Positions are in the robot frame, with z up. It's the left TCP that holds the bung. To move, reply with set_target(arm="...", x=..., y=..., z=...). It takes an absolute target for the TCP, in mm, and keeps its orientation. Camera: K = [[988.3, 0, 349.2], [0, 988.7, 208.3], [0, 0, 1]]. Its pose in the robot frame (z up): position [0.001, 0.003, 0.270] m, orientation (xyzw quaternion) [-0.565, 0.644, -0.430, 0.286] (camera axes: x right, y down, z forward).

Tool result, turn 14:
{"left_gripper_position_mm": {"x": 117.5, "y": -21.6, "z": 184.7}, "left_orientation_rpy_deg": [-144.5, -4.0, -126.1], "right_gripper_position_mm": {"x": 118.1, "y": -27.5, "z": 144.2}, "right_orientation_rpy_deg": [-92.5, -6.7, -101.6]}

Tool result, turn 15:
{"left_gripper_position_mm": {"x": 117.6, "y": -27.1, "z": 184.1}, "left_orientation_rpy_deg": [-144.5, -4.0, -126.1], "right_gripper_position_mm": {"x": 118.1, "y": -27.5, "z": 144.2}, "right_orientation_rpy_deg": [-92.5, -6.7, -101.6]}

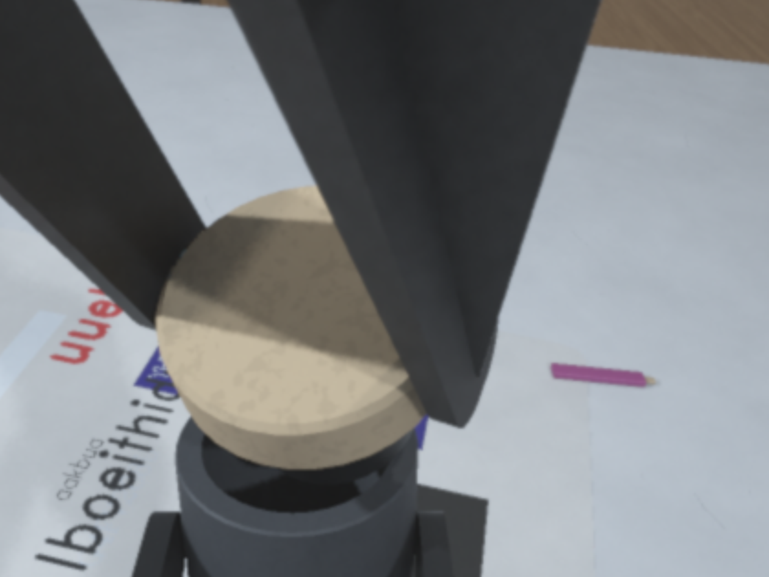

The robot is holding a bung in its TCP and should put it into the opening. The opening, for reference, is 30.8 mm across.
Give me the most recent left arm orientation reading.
[-144.5, -4.0, -126.1]

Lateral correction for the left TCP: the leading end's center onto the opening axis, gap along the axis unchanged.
set_target(arm="left", x=116.0, y=-20.8, z=183.4)

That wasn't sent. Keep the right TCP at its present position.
set_target(arm="right", x=118.1, y=-27.5, z=144.2)
